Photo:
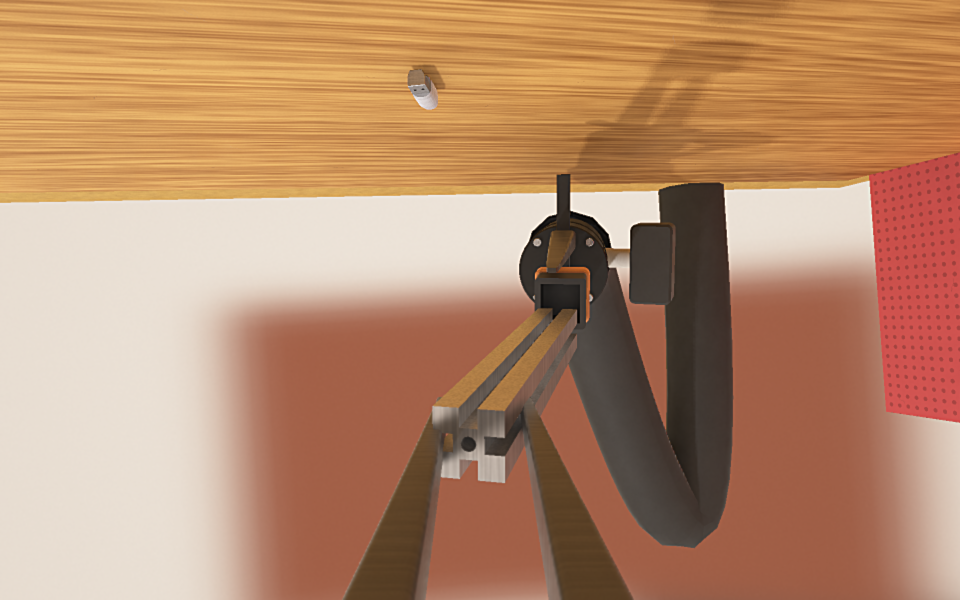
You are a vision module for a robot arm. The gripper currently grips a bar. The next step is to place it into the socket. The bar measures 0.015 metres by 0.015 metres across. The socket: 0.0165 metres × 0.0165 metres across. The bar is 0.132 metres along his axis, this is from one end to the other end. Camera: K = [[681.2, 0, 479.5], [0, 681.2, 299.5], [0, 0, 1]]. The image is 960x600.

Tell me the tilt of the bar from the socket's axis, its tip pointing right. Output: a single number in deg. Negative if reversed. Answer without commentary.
5
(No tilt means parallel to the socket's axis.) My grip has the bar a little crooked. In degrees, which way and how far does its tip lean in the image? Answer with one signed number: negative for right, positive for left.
-5°
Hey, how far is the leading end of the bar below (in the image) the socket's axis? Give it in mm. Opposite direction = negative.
6.0
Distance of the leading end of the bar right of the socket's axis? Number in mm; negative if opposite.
0.1
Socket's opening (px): [560, 303]
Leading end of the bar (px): [557, 327]
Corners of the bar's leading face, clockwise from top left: [538, 308], [577, 309], [576, 347], [538, 346]
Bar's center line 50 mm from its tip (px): [535, 356]
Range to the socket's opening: 28.7 cm
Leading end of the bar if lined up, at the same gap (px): [557, 312]
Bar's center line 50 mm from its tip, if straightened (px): [550, 357]
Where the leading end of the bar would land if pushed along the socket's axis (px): [560, 317]
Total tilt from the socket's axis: 5°
